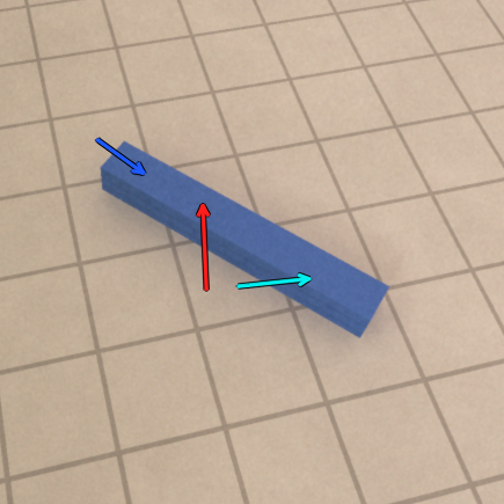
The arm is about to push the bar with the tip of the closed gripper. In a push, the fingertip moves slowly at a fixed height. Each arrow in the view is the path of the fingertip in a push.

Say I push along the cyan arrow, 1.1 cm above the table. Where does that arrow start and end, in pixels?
From [238, 286] to [308, 278]

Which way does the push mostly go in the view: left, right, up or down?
right

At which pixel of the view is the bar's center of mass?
[236, 234]

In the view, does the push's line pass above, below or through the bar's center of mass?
Below it

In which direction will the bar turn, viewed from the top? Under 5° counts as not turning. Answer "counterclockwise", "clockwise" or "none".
counterclockwise
